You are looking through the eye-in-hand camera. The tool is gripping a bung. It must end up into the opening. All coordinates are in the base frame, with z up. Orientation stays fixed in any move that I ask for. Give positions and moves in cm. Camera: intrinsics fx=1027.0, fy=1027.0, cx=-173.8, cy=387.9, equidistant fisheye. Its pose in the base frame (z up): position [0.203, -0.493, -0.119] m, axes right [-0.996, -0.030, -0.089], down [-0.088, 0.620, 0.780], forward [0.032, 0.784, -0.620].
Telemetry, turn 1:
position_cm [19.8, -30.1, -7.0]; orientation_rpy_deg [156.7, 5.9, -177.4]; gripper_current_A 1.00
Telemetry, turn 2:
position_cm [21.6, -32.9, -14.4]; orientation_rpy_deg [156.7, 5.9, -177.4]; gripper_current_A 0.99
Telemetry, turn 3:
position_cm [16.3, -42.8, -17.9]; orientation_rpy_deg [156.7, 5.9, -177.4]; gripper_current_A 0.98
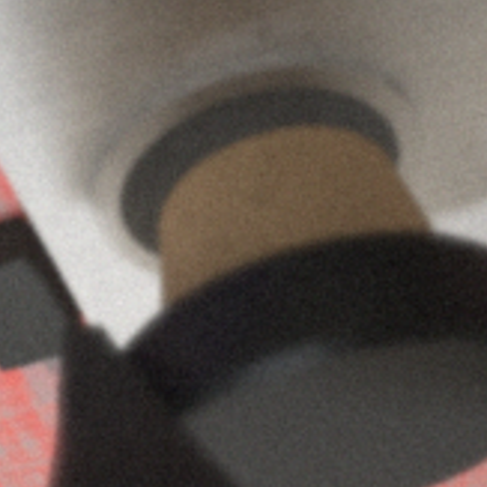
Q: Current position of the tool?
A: [16.3, -42.8, -17.9]
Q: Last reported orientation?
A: [156.7, 5.9, -177.4]
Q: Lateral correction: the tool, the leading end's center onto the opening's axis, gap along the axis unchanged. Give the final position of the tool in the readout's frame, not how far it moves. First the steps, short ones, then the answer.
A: Now at [16.3, -42.8, -17.9]
Move by [0.0, 0.2, 0.0]
x: 16.3 + 0.0 = 16.3
y: -42.8 + 0.2 = -42.6
z: -17.9 + 0.0 = -17.9
So: [16.3, -42.6, -17.9]
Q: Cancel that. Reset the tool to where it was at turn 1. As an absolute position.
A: [19.8, -30.1, -7.0]
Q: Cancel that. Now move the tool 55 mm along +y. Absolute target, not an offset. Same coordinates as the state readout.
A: [16.3, -37.3, -17.9]
